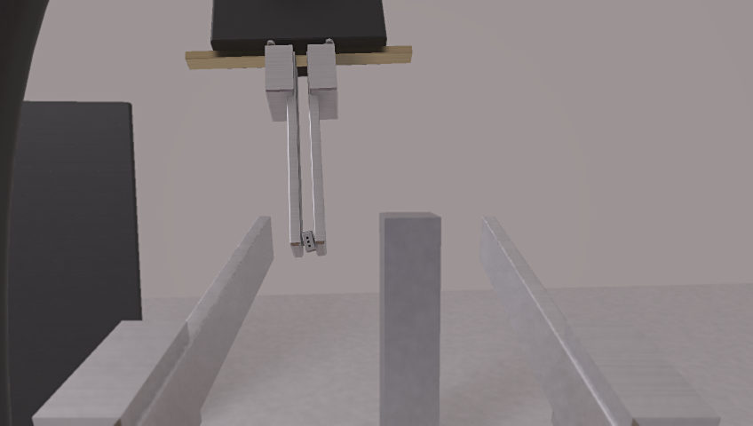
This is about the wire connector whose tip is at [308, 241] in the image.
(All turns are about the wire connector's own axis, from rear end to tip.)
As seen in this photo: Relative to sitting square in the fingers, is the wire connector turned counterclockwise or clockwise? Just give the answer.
Counterclockwise
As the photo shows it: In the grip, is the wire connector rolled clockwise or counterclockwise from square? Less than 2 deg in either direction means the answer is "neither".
Counterclockwise
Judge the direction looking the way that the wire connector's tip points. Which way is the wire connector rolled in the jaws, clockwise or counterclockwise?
Clockwise
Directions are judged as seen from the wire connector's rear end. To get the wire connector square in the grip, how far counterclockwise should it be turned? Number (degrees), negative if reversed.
11.0
